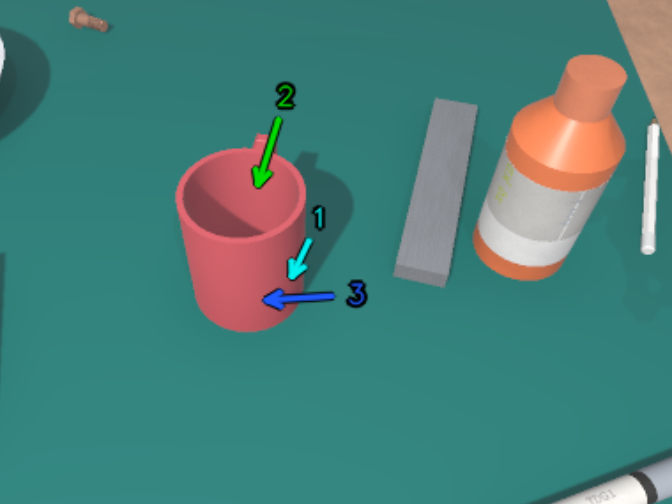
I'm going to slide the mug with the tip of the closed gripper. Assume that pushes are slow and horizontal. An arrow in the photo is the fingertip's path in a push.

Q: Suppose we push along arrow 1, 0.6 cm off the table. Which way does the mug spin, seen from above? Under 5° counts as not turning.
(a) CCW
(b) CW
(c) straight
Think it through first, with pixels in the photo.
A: The push goes from (309, 240) to (291, 276).
In the photo, it goes mostly down.
The center of mass is at (248, 240). Projected to the push's height, it's at (250, 271).
The push's line passes right of the center of mass.
Pushing down, right of the center of mass, turns it clockwise.
Answer: b
